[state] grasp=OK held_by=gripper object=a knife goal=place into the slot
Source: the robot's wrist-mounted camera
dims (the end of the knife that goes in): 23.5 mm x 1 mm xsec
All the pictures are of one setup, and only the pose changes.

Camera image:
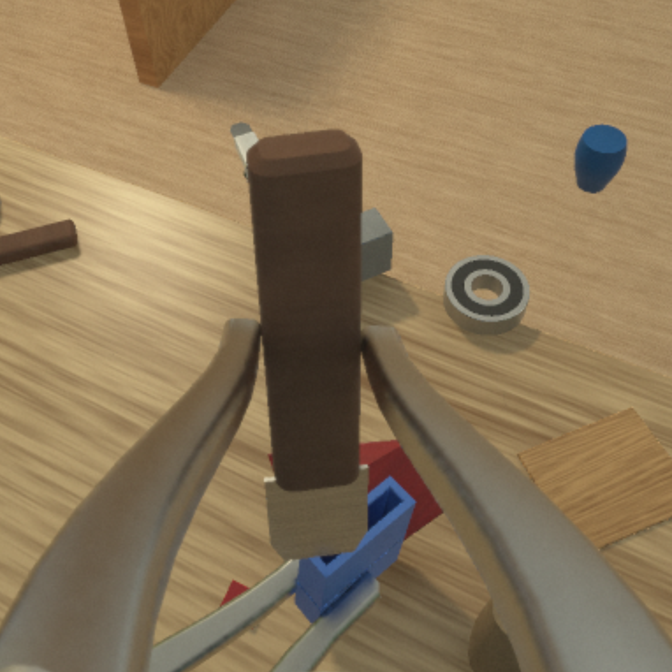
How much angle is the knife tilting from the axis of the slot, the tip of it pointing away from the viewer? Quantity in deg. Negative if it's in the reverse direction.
-8
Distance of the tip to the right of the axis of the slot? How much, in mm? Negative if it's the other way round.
-8
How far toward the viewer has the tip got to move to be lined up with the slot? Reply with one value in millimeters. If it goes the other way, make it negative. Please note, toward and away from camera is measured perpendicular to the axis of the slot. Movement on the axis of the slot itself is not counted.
-12
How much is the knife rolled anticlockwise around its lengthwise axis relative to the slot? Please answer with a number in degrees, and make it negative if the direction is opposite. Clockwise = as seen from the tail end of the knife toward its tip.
-32
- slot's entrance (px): (359, 524)

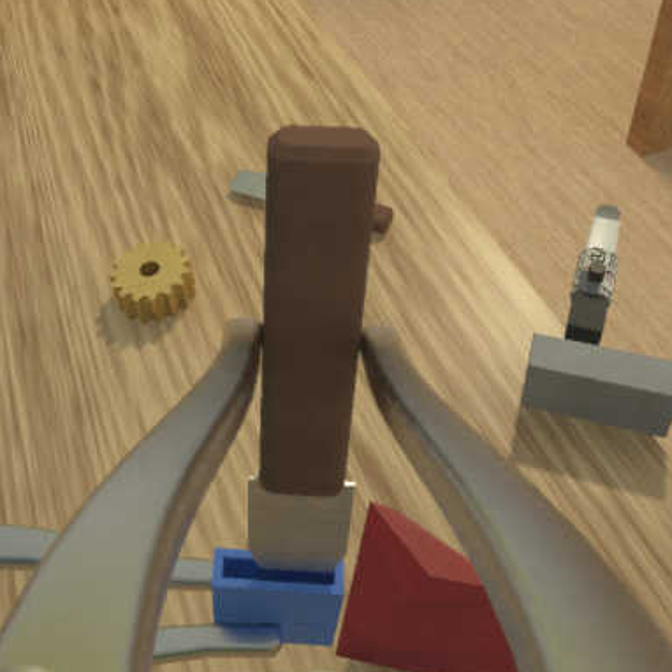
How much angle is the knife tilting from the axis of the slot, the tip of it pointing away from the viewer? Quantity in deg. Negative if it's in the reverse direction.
-13
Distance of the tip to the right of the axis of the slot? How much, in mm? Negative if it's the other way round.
4
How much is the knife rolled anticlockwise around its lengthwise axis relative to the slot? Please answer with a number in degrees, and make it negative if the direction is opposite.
0
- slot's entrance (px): (278, 570)
